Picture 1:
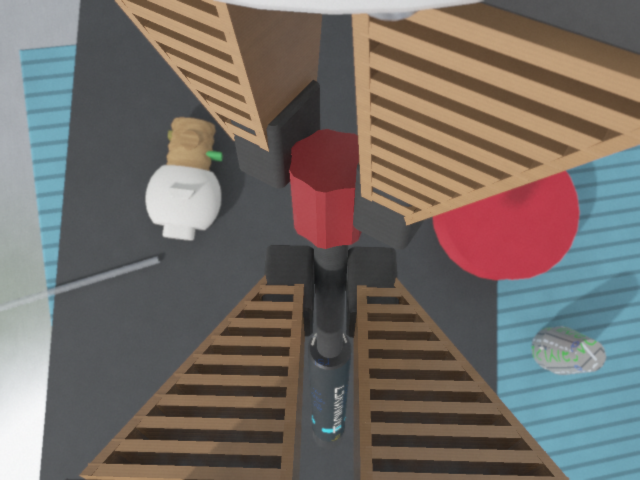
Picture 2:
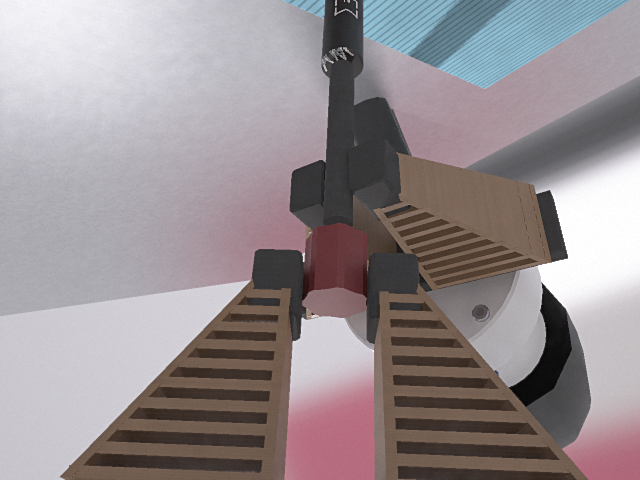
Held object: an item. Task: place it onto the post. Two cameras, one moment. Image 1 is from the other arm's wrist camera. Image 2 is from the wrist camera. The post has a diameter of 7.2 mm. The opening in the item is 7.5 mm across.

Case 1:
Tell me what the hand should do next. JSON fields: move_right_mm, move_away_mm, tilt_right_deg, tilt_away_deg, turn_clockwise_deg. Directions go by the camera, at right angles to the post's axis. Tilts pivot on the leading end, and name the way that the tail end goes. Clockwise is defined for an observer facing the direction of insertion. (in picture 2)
{"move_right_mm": 0.0, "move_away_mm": -0.1, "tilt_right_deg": 0, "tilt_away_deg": 0, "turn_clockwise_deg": 0}
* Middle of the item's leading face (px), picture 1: (331, 218)
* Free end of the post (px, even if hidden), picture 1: (331, 227)
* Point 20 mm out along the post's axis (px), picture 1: (332, 157)
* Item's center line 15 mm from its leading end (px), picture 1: (331, 165)
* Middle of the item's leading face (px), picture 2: (337, 240)
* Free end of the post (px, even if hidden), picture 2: (337, 229)
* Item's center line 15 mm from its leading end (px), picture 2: (335, 297)
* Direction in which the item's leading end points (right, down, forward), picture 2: [0.05, -0.83, 0.55]
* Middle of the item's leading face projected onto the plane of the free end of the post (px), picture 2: (337, 229)
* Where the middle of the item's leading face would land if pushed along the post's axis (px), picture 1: (331, 227)
